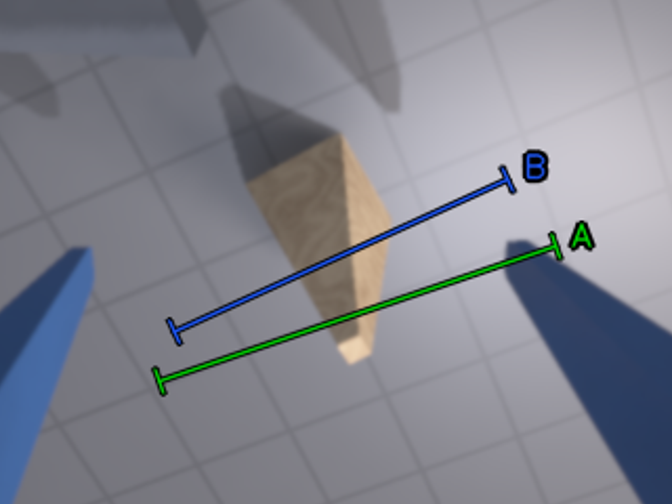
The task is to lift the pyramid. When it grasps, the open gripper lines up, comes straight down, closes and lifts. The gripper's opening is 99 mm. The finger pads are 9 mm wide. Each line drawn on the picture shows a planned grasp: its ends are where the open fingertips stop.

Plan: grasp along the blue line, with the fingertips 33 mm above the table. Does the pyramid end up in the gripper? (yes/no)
yes
